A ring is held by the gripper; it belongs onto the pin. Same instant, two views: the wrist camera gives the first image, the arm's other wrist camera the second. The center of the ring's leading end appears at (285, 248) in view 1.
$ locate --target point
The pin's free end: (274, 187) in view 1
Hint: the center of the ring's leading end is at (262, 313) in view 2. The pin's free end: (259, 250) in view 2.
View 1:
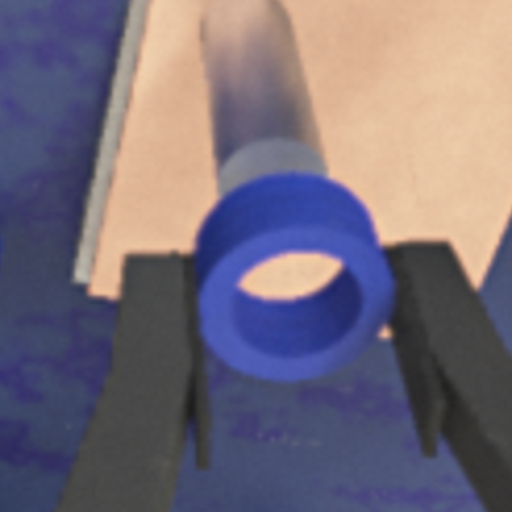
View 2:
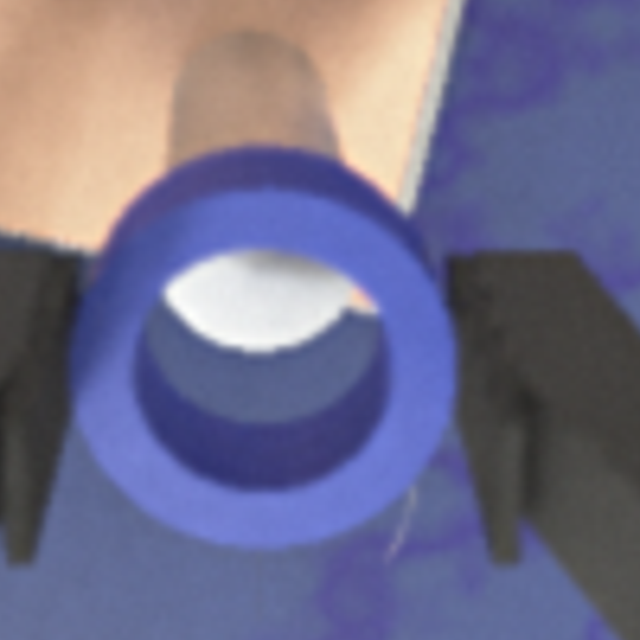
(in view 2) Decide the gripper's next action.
It's lined up and straight, so push it straight on.
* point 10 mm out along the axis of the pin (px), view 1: (280, 227)
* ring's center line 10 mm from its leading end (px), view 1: (294, 294)
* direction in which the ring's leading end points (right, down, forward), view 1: [-0.01, -0.57, 0.82]
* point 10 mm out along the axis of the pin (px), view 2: (262, 289)
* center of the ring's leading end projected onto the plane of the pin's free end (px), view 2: (258, 251)
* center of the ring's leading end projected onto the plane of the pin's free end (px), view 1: (274, 186)
